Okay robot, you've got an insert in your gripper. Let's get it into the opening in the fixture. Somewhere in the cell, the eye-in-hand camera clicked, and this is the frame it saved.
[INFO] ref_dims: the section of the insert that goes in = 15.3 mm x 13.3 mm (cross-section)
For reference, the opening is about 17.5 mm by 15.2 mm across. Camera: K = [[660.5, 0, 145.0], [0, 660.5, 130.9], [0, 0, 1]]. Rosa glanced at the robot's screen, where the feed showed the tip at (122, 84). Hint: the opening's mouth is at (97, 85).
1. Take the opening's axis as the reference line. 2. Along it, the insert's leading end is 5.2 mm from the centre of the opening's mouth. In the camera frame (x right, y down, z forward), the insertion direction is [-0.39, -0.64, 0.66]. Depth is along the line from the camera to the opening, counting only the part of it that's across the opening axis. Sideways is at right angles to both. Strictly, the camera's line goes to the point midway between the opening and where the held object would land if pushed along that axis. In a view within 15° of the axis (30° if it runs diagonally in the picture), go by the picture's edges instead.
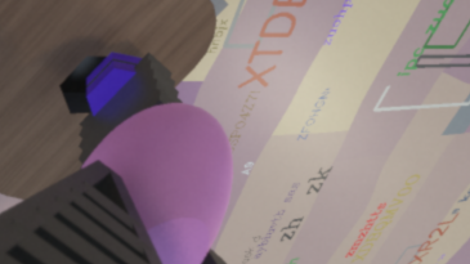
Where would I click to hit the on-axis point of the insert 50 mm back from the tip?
(141, 204)

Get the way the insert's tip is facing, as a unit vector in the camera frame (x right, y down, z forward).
[-0.08, -0.40, 0.91]

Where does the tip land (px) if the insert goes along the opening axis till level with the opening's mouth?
(113, 70)

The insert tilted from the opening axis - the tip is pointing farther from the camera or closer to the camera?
farther

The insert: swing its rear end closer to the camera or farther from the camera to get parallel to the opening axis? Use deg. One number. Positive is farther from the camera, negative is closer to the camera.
26

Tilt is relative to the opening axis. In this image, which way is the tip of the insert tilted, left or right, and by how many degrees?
Right, 8 degrees

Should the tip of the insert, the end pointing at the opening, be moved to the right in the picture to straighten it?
No

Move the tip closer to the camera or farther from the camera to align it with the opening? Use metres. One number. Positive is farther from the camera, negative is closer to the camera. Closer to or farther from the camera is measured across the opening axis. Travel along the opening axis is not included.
0.0013
